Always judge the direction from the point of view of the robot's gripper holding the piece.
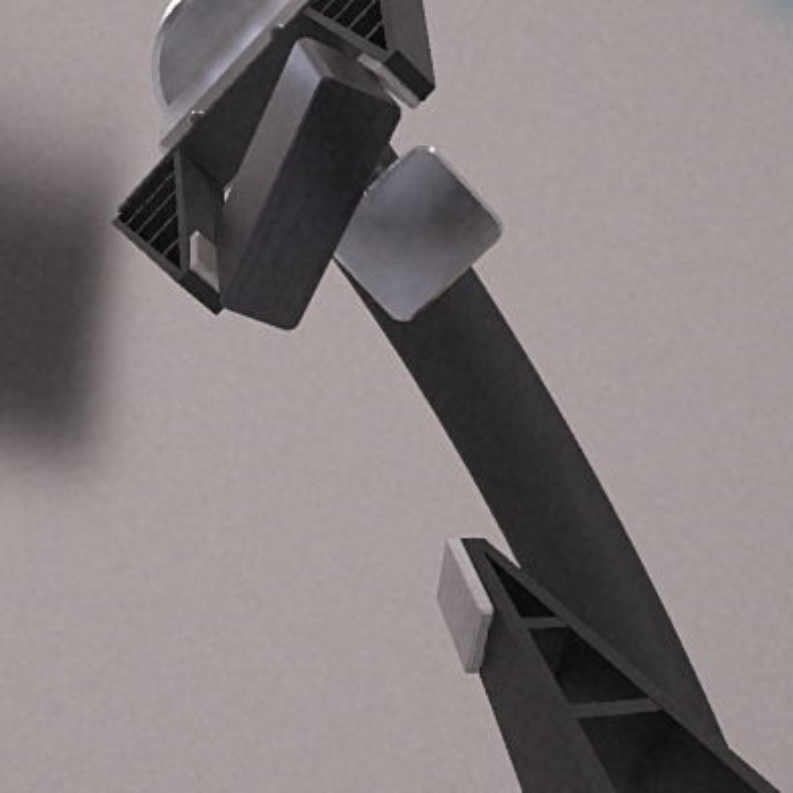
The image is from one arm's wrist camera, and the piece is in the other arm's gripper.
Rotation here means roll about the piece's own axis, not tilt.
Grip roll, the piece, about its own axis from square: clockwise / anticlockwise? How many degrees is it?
19.9° clockwise
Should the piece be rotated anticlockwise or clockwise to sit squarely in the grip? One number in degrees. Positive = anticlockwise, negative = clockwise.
19.9
